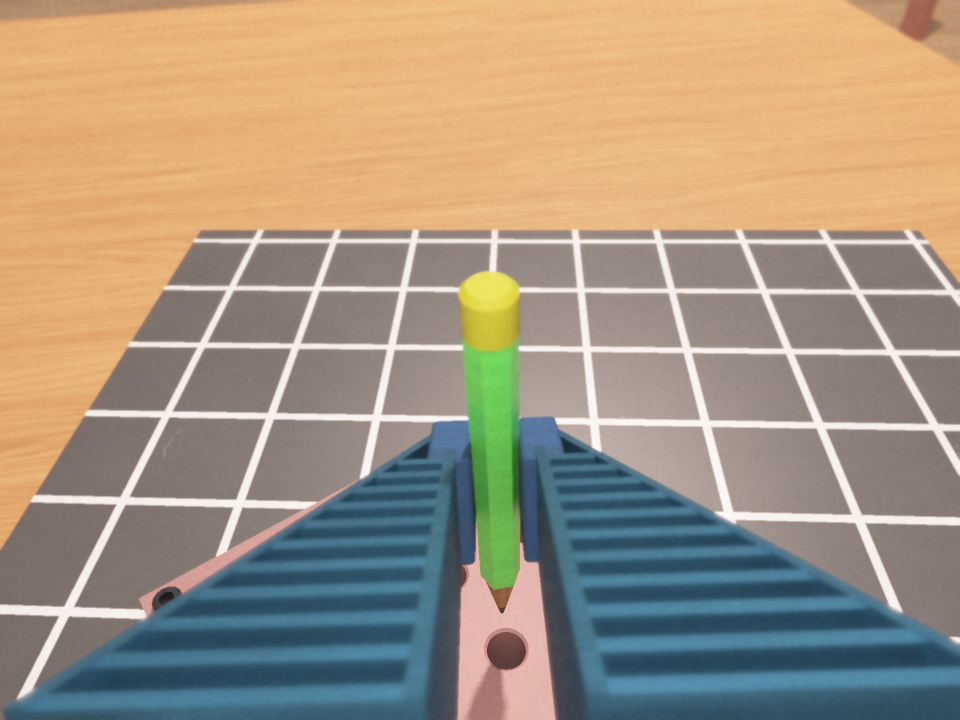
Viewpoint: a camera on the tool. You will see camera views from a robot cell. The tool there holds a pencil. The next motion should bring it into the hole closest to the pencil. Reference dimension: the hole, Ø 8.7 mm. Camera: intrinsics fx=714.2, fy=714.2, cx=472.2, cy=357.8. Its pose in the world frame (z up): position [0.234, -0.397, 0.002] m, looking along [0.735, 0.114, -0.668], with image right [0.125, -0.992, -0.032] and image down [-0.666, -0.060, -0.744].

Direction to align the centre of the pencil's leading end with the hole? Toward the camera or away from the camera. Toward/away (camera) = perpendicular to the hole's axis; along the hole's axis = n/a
Toward
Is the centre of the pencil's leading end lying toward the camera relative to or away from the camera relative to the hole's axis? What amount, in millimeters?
Away, 4.7 mm
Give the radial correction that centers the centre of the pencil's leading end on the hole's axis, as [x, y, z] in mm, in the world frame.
[-4.6, -1.4, 0.0]
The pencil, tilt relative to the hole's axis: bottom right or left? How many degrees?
Right, 1°
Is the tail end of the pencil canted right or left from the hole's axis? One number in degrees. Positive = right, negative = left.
-1
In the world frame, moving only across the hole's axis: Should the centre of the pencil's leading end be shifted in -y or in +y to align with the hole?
-y
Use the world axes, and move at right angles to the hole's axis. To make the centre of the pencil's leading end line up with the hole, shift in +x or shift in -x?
-x
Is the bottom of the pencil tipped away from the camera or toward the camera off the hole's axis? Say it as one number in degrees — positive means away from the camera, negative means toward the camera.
2
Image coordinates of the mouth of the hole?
(506, 649)
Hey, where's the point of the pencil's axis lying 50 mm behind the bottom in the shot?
(496, 473)
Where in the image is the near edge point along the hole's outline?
(506, 668)
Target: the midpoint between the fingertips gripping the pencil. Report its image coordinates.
(495, 467)
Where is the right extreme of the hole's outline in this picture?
(525, 649)
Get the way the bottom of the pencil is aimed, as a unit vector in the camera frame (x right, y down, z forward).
[0.05, 0.72, 0.69]
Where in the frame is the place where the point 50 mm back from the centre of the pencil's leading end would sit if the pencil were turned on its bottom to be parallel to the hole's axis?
(500, 465)
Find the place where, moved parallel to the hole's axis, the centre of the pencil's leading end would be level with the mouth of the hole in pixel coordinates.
(502, 628)
